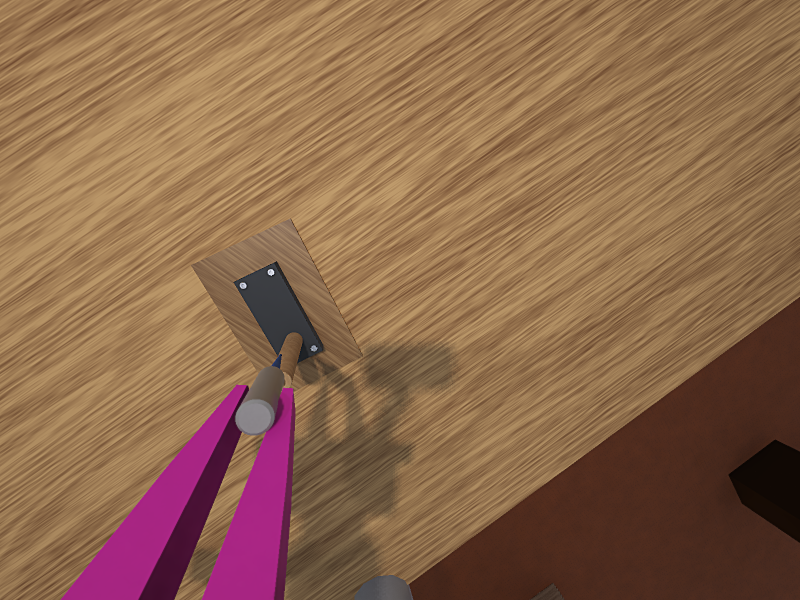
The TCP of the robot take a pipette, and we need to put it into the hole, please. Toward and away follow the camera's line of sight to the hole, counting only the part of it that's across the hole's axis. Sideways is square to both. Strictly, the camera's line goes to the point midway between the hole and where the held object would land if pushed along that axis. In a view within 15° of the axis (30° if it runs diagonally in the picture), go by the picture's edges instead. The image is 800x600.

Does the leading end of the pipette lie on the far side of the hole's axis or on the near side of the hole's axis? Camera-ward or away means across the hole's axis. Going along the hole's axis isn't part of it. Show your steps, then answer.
Tip at (280, 354), hole at (279, 382)
Gap along the axis ≈ 8.8 mm
Pushed straight in, it lands at (282, 349)
Its miss has a component of 32.2 px to the near side
Scale that way ≈ 1.61 px/mm
Offset = 32.2 / 1.61 = 20.0 mm
Answer: Near side
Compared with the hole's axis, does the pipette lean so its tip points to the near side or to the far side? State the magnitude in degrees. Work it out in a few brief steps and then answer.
If it were straight, the pipette would be seen about 21° from end-on
It's seen about 11° from end-on
Its rear end leans 21 - 11 = 10° to the near side, so its tip points to the far side
Answer: 10° to the far side
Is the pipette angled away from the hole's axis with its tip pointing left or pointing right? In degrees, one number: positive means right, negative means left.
0
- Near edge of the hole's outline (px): (281, 377)
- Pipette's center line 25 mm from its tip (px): (276, 364)
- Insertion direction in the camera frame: [-0.18, -0.19, 0.96]
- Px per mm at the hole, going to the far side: 1.6
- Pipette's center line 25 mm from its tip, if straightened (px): (273, 371)
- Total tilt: 9°
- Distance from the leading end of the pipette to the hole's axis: 20.6 mm
